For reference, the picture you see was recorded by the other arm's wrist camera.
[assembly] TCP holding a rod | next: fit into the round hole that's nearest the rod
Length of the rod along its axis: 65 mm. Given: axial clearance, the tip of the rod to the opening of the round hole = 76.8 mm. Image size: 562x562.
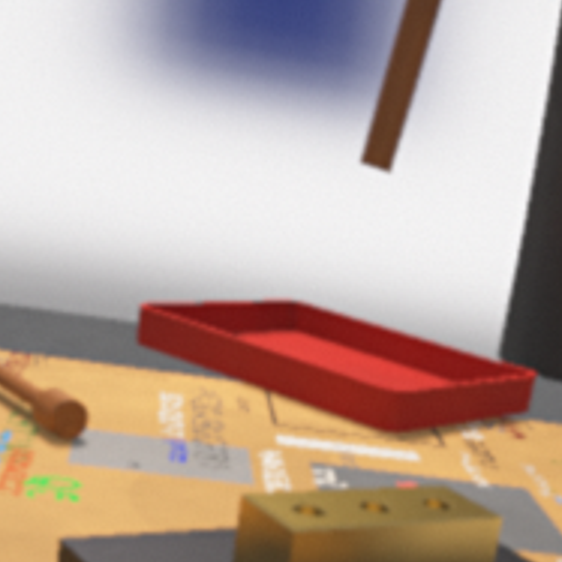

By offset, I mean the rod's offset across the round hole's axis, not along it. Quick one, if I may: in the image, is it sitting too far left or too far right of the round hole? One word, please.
right

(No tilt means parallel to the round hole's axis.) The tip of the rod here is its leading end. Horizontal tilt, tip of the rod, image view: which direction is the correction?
Right

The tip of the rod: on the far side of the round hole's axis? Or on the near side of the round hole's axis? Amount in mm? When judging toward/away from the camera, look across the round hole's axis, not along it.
Can't tell exactly from this view: somewhere between 9.0 mm to the near side and 1.0 mm to the far side. A closer look or another angle would help.
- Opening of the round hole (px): x=309, y=509
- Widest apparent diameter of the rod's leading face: 34 px
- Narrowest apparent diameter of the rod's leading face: 1 px
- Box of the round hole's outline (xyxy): [293, 504, 325, 515]
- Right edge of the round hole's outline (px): x=325, y=512
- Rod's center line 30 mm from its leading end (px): x=419, y=16
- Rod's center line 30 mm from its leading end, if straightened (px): x=399, y=11
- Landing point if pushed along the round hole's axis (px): x=321, y=514
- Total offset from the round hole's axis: 3.6 mm
